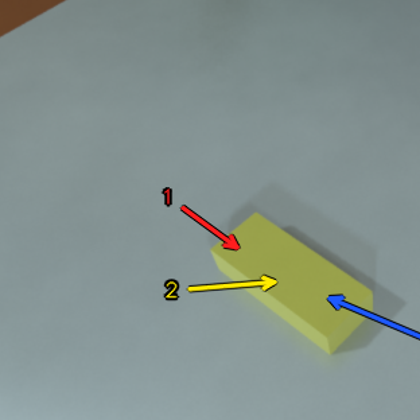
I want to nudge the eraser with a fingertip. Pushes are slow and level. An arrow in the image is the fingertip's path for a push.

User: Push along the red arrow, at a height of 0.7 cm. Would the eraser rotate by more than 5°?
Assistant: No.
